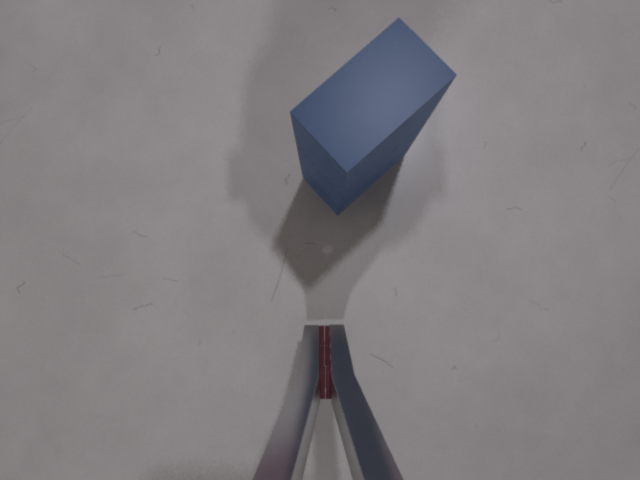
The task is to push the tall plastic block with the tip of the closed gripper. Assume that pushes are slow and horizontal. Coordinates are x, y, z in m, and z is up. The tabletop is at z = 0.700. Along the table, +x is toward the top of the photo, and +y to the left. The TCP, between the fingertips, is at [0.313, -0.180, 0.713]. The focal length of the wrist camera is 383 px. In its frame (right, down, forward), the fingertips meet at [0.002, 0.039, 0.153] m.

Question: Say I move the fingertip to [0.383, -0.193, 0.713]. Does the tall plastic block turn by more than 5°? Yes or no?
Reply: Yes
